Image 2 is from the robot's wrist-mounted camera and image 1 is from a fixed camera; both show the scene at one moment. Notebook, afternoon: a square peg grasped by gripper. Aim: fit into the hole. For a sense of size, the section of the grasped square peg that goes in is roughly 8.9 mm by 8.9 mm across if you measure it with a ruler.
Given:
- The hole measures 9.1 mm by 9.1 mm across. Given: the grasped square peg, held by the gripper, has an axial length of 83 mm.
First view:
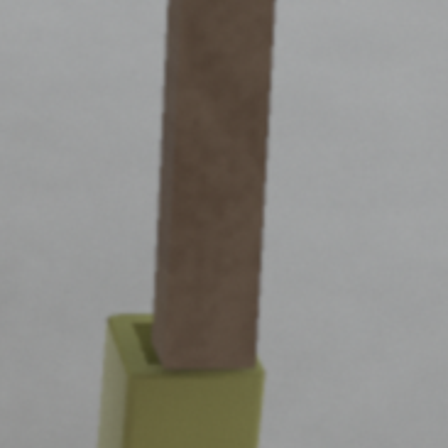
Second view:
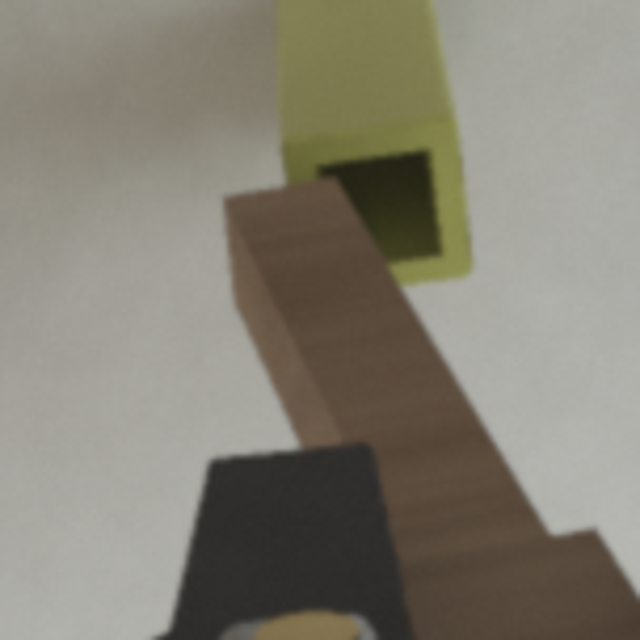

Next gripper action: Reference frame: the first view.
Swing the square peg's back end 2° right and 11° to the near side, pivoting on its tip. Roll it 3° counterclockwise, as seen from its back end. Move the square peg 1.8 mm left and 7.4 mm to the far side. Then slide it straight in.
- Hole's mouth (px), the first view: (185, 342)
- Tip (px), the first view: (203, 355)
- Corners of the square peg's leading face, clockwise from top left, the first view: (151, 342), (241, 343), (256, 368), (164, 367)
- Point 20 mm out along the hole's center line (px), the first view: (201, 156)
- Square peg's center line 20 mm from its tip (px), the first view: (213, 153)
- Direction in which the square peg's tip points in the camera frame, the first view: [-0.05, 0.97, 0.24]
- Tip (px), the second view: (283, 240)
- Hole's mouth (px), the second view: (378, 211)
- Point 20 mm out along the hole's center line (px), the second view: (392, 326)
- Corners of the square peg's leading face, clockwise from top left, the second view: (222, 196), (334, 177), (343, 282), (233, 301)
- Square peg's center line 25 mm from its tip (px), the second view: (357, 381)
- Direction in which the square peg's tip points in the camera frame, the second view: [-0.18, -0.54, 0.82]
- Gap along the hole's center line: 2.4 mm
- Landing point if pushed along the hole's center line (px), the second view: (283, 227)
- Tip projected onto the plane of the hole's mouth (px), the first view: (201, 377)
